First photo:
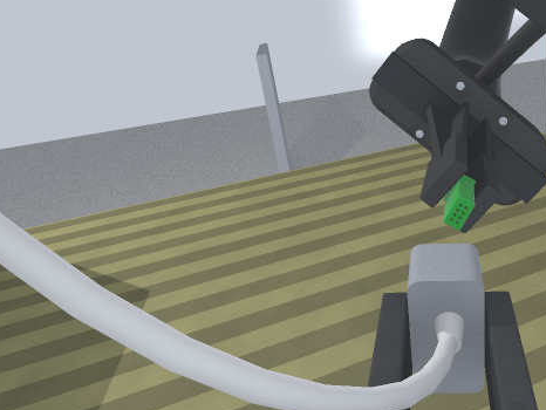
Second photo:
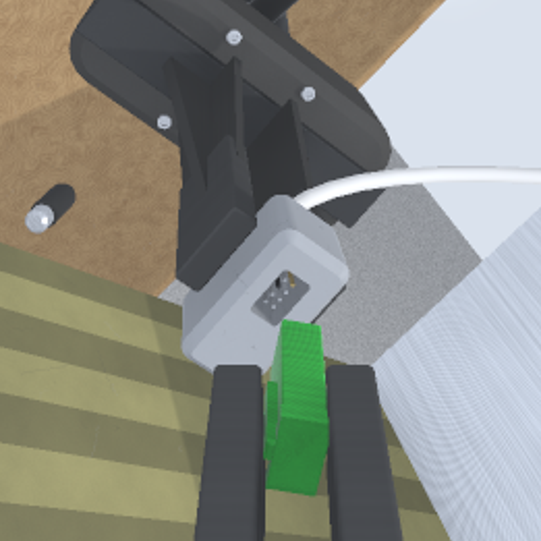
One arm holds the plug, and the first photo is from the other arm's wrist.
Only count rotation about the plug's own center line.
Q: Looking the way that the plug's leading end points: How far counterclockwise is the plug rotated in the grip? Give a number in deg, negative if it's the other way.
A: -12
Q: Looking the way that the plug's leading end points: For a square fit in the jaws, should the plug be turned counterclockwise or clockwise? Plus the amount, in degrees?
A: Counterclockwise, 12°
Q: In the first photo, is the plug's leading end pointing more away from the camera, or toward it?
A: Toward
